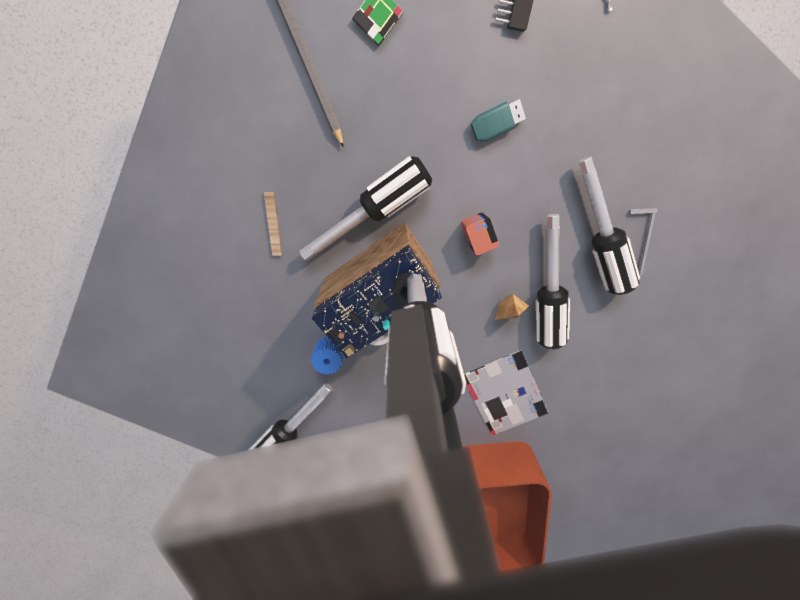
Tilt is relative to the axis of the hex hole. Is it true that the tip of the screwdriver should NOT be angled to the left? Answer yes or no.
no
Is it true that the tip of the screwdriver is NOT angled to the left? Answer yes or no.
yes
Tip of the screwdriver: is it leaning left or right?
Right.
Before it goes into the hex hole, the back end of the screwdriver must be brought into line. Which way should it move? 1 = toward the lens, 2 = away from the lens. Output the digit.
2
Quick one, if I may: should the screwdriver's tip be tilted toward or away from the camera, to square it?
Toward
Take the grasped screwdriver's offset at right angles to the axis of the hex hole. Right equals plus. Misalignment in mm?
6 mm
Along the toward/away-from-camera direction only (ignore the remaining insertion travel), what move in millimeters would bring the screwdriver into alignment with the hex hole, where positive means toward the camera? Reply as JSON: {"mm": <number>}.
{"mm": -7}
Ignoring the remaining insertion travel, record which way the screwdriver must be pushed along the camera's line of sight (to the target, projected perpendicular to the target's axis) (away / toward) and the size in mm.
Away, 7 mm
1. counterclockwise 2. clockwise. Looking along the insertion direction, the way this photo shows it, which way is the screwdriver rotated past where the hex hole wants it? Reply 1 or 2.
2
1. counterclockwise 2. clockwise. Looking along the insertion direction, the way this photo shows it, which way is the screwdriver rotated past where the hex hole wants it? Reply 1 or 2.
2
